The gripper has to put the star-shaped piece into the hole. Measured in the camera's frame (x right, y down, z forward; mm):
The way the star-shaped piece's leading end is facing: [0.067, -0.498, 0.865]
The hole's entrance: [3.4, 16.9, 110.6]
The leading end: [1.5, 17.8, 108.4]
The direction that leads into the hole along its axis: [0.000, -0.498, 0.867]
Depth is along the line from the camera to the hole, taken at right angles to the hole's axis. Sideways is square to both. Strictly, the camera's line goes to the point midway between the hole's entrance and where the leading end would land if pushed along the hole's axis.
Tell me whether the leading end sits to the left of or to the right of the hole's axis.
left

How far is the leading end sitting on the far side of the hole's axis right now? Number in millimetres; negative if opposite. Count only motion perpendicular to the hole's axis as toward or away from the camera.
-0.4

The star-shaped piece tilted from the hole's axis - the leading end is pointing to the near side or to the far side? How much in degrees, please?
0 degrees

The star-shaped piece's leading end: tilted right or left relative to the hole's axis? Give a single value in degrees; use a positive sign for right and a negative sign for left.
4
